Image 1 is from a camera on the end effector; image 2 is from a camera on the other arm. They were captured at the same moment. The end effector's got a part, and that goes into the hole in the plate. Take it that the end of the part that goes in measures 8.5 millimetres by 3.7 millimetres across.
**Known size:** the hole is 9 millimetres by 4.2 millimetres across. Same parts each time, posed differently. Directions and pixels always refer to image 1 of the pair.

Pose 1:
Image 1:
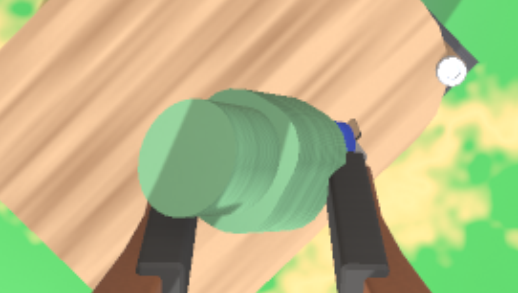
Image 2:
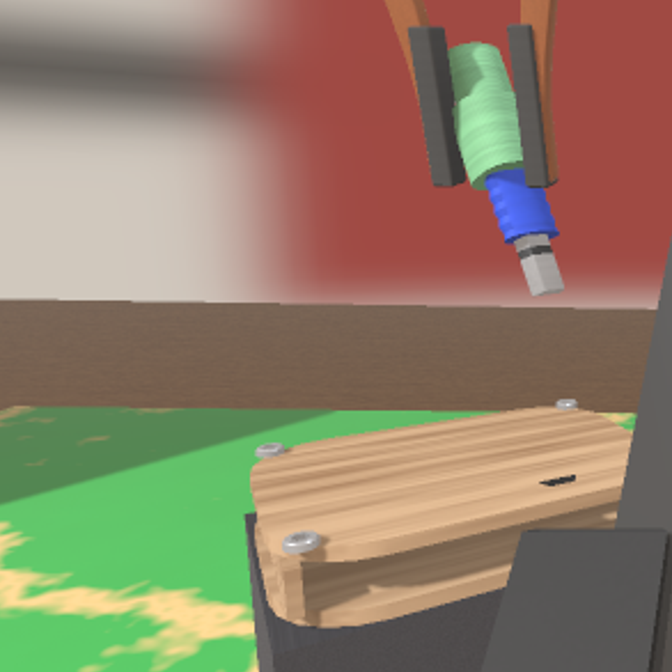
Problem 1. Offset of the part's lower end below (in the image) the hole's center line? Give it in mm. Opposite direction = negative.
-3.3

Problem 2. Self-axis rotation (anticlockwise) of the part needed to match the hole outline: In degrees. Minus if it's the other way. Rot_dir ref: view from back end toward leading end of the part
-17

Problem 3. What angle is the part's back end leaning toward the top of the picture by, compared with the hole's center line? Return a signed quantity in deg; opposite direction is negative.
11

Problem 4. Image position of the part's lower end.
[351, 166]

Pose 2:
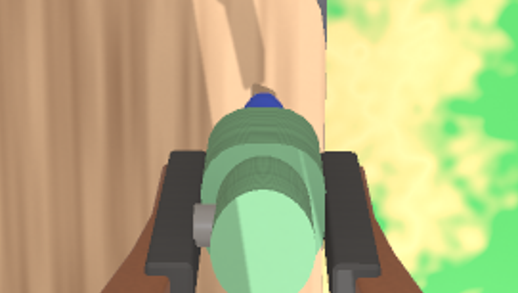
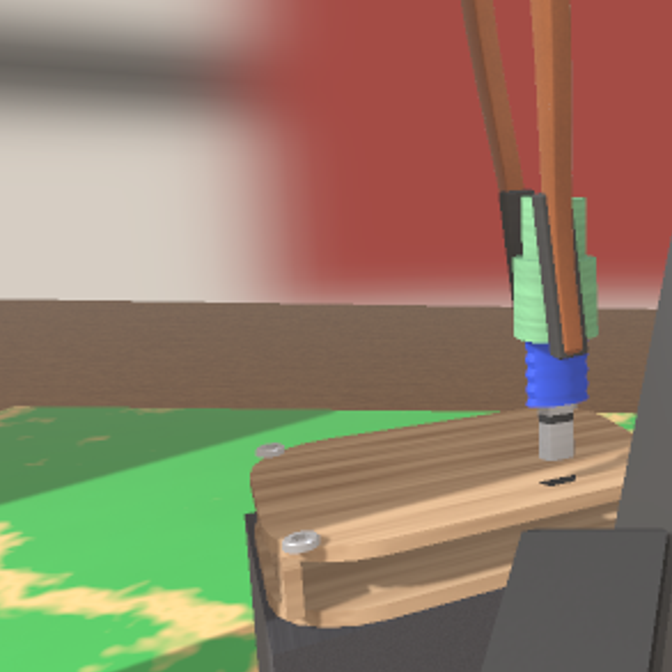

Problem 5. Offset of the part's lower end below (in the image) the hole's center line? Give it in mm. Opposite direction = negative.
0.0

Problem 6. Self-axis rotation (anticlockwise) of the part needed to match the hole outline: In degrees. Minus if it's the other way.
0

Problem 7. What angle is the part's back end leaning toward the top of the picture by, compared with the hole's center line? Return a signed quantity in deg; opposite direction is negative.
0

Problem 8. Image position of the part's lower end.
[263, 117]
